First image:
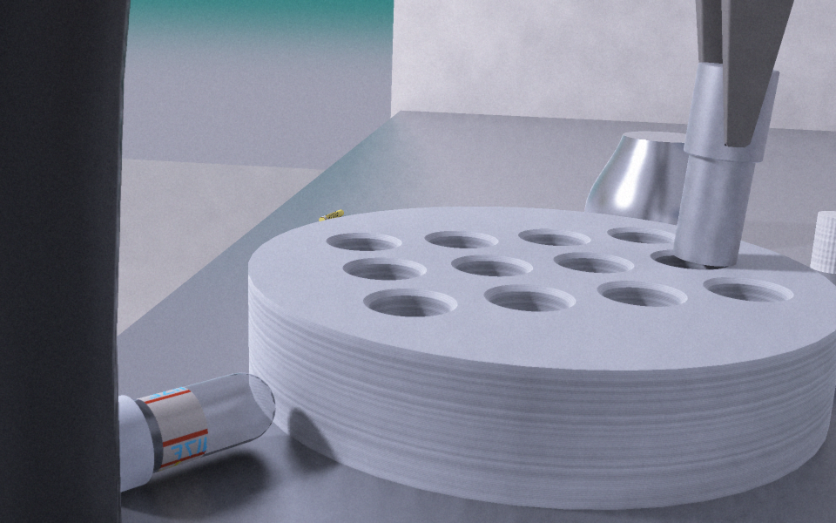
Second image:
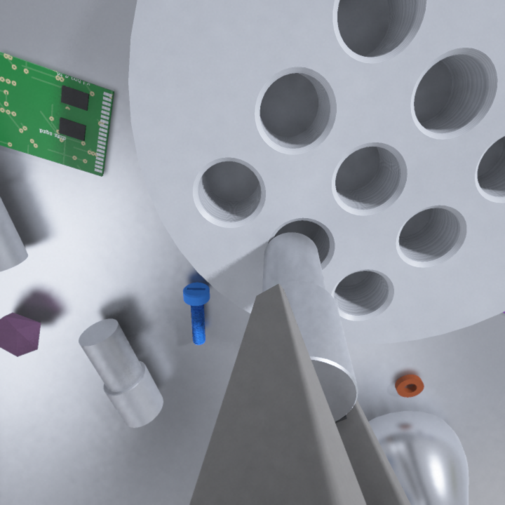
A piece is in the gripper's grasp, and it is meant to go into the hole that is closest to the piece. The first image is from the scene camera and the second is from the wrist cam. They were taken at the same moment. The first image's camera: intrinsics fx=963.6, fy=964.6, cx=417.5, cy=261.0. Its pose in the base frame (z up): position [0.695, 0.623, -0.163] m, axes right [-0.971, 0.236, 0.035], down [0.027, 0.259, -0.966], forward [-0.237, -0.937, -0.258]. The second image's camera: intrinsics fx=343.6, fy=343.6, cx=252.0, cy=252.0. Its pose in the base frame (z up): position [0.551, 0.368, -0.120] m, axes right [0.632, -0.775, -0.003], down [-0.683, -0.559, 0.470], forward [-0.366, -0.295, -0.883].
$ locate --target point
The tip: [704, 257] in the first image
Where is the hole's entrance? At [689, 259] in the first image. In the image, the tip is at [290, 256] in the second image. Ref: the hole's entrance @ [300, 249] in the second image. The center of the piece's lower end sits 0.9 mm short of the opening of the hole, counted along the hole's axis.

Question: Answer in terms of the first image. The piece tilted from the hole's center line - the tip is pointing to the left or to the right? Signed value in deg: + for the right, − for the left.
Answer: -3
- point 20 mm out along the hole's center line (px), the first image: [695, 206]
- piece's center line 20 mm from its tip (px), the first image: [713, 205]
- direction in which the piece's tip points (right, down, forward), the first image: [-0.10, 0.96, 0.26]
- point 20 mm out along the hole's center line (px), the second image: [307, 273]
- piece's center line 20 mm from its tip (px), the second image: [293, 283]
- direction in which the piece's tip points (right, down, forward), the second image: [0.05, -0.50, 0.86]
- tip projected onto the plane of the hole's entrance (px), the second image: [290, 255]
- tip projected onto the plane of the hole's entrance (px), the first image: [703, 259]
